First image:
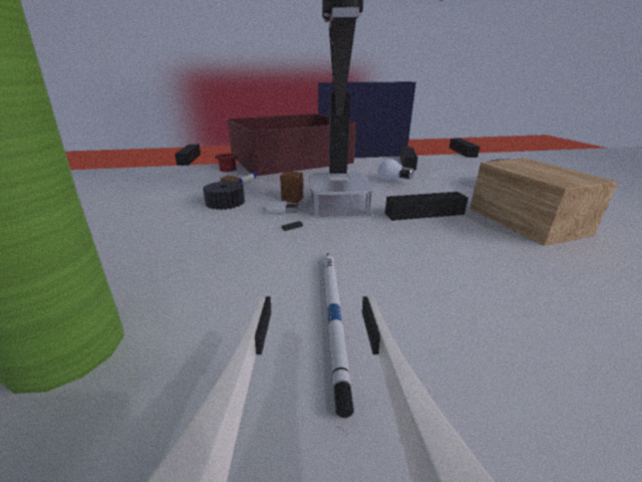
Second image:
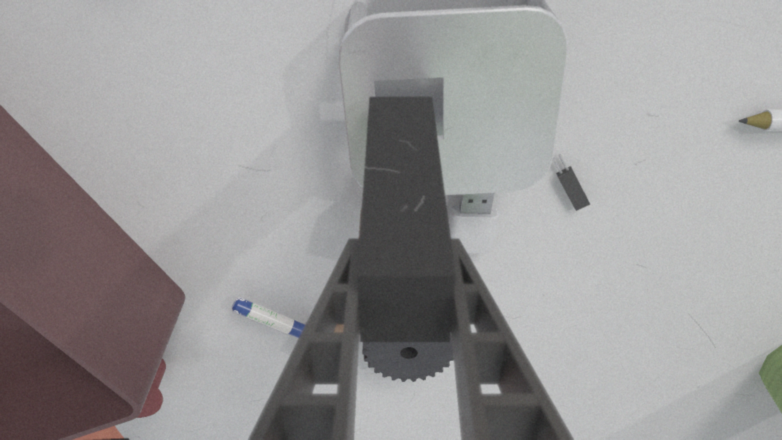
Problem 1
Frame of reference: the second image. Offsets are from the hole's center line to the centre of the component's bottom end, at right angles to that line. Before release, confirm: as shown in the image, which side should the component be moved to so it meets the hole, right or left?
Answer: Right
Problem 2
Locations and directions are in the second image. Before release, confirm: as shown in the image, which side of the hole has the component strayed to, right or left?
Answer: Left
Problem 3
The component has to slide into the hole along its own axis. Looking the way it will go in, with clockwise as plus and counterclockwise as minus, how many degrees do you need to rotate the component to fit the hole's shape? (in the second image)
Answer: -3.1°
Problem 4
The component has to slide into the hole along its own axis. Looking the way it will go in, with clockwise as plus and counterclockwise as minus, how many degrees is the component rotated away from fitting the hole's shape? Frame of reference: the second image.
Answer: +3.1°
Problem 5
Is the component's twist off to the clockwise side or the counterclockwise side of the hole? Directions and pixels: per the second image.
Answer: clockwise
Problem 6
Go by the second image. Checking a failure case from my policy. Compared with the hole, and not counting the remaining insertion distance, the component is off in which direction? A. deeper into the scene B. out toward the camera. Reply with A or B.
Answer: A
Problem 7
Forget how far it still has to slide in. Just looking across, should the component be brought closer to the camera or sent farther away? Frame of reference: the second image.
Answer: closer
